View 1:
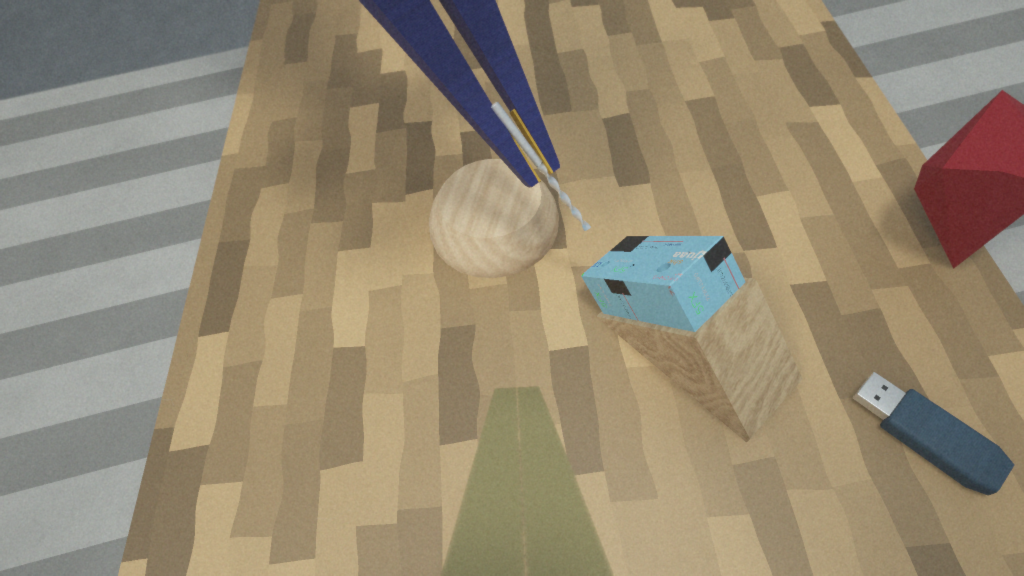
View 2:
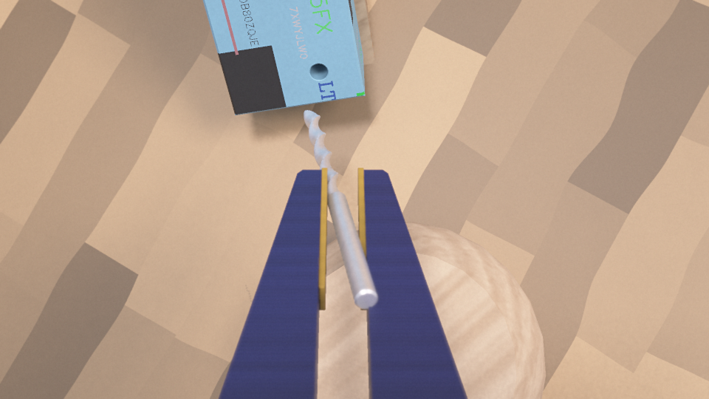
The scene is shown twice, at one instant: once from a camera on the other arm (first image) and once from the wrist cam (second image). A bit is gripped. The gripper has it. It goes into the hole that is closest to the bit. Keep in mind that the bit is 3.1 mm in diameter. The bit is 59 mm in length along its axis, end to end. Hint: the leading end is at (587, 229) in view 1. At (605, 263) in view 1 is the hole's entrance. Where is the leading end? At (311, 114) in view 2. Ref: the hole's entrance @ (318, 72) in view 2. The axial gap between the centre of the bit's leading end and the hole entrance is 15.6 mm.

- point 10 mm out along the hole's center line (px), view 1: (593, 242)
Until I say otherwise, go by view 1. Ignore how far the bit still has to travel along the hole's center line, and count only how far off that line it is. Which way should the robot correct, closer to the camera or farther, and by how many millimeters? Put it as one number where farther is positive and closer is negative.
-1 mm
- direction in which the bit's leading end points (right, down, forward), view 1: [0.60, 0.68, 0.43]
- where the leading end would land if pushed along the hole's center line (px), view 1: (606, 261)
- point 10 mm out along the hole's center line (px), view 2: (317, 95)
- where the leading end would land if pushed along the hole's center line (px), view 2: (313, 76)
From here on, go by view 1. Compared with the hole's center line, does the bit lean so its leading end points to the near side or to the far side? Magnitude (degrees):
far side, 8 degrees
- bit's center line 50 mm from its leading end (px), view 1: (510, 125)
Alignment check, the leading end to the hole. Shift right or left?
left
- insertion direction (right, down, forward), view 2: [-0.01, -0.57, 0.82]
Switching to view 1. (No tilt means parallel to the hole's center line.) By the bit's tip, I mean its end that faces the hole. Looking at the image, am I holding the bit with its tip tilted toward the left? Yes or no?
No
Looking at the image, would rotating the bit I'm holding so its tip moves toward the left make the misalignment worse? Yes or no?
No
